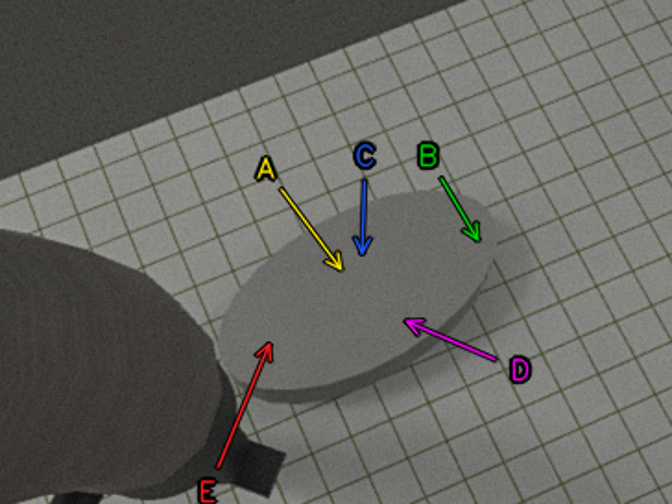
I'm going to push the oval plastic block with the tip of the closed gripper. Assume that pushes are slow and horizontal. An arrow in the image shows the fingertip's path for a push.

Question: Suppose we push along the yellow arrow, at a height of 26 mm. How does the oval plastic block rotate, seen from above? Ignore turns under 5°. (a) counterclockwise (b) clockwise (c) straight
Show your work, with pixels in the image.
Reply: The push goes from (281, 189) to (340, 268).
In the image, it goes mostly down.
The center of mass is at (360, 297). Projected to the push's height, it's at (360, 290).
The push's line passes through the center of mass.
Pushing down, through the center of mass, slides it with almost no turn.
Answer: c
